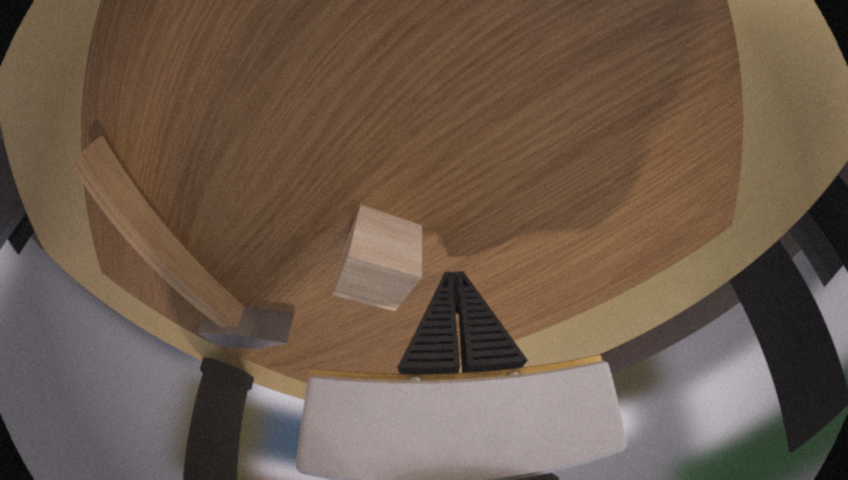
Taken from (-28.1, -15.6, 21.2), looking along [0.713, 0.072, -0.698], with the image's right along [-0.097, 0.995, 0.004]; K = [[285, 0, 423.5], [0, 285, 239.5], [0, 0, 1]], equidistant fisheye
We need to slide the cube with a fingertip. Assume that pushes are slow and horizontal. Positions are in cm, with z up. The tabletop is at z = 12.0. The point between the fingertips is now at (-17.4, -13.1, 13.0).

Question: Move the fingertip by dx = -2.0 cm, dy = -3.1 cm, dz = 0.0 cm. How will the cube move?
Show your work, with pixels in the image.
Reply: The push goes from (453, 276) to (389, 243).
In the image, it goes mostly left.
The center of mass is at (377, 259). Projected to the push's height, it's at (378, 253).
The push's line passes above the center of mass.
Pushing left, above the center of mass, turns it counterclockwise.
Answer: It slides, and turns counterclockwise by about 30° (seen from above).

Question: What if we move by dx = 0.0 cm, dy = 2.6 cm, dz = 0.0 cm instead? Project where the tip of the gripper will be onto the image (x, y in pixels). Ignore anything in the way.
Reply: (504, 278)
